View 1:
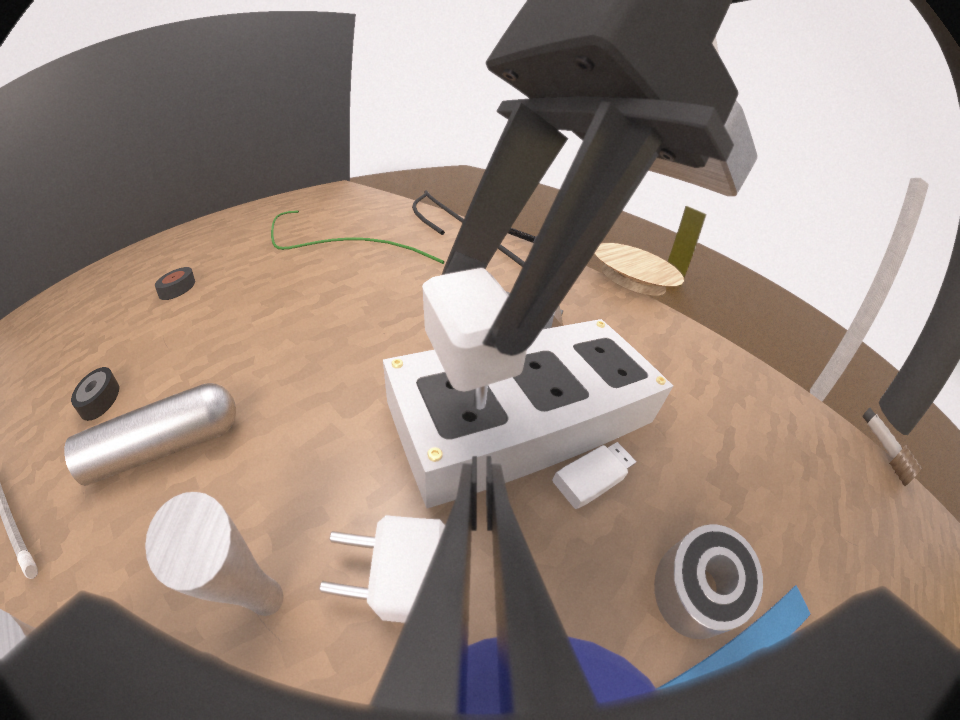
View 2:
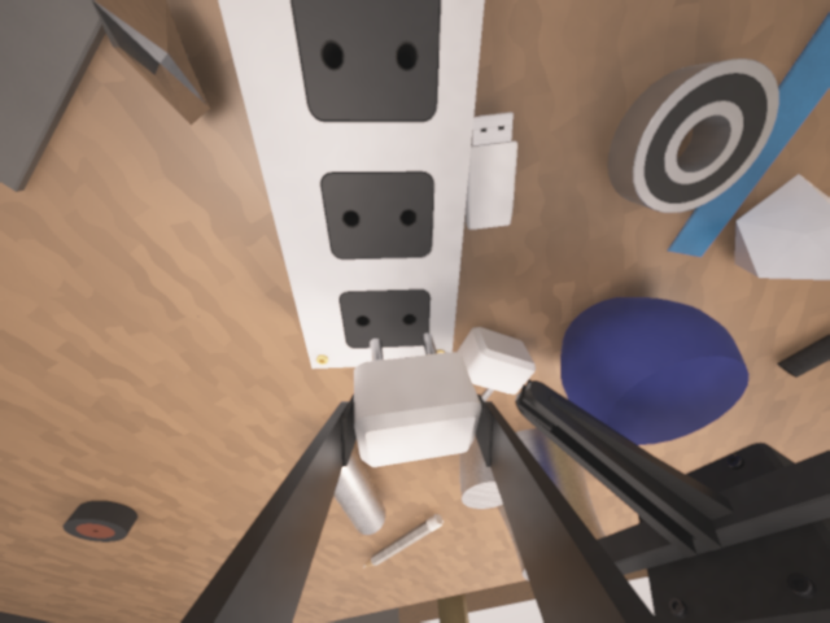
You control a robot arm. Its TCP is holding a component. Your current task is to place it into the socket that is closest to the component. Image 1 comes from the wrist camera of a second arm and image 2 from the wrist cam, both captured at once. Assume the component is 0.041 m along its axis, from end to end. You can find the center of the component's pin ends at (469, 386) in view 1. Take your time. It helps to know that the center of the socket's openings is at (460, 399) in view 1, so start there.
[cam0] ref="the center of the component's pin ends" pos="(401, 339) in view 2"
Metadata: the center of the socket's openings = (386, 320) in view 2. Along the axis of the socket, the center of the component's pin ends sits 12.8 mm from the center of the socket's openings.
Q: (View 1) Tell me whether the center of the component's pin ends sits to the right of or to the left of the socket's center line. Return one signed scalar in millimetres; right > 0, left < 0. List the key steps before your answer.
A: Tip at (469, 386), socket at (460, 399)
Gap along the axis ≈ 12.8 mm
Pushed straight in, it lands at (466, 409)
Its miss has a component of 7.2 px right
Scale that way ≈ 2.5 px/mm
Offset = 7.2 / 2.5 = 2.9 mm
Answer: 2.9
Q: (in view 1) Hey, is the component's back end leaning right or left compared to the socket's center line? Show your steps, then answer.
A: Tip at (469, 386)
30 mm back along its center line: (472, 324)
If it were straight, that would be at (476, 317)
The difference has a component of 3.4 px left
At about 3.18 px/mm, that's 3.4 / 3.18 = 1.1 mm
Its back end leans asin(1.1 / 30) = 2° that way, so its tip points right
Answer: Left
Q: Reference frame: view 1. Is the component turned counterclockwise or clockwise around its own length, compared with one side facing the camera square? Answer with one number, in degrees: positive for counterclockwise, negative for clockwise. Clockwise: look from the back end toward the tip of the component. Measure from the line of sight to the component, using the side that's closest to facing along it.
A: 25
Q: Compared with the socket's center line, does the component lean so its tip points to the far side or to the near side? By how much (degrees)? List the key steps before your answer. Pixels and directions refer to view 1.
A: If it were straight, the component would be seen about 47° from end-on
It's seen about 39° from end-on
Its back end leans 47 - 39 = 8° to the near side, so its tip points to the far side
Answer: Far side, 8 degrees
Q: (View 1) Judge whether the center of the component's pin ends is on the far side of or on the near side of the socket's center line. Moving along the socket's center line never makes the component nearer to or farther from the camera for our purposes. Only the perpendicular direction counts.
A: Near side
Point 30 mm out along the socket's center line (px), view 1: (465, 339)
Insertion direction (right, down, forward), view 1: [-0.10, 0.77, 0.63]
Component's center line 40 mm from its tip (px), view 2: (420, 440)
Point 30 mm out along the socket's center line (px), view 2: (385, 373)
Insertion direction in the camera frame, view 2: [-0.07, -0.55, 0.83]
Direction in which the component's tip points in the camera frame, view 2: [-0.16, -0.62, 0.77]
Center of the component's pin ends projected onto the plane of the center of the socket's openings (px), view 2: (400, 319)
